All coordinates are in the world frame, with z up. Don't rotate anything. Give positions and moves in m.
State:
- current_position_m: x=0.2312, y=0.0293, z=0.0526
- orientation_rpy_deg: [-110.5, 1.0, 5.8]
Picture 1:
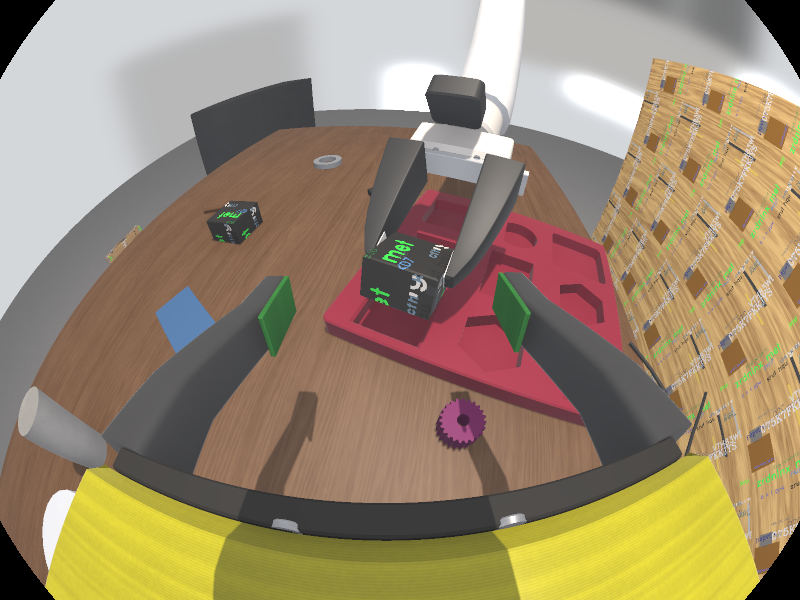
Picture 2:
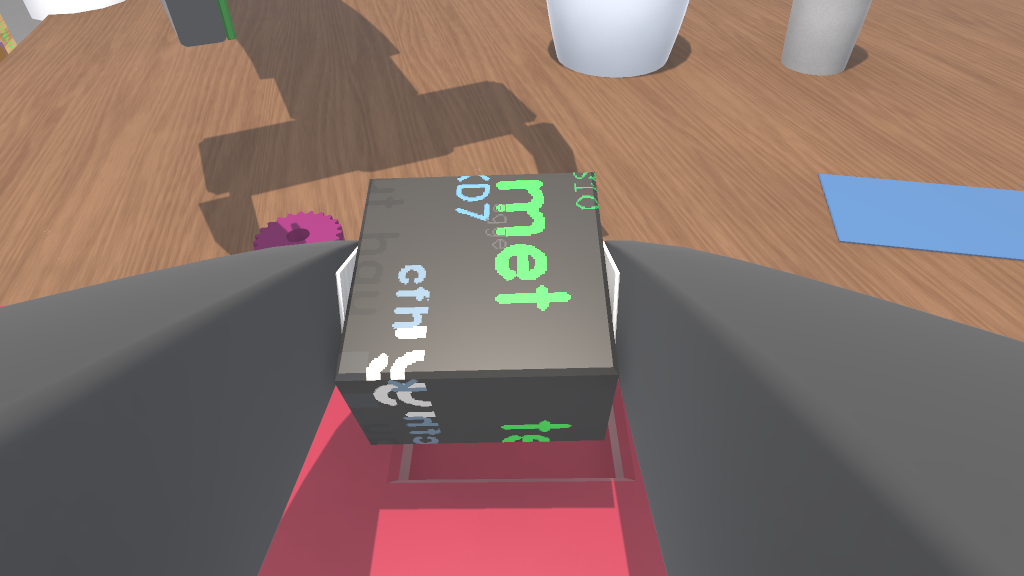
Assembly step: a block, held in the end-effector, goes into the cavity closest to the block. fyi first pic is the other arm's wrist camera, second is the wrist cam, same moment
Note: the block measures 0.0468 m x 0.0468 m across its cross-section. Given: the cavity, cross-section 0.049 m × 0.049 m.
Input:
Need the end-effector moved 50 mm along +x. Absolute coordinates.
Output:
x=0.2812, y=0.0293, z=0.0526
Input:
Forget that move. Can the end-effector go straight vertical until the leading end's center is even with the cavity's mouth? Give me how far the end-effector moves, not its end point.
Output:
x=0.0000, y=0.0000, z=-0.0175
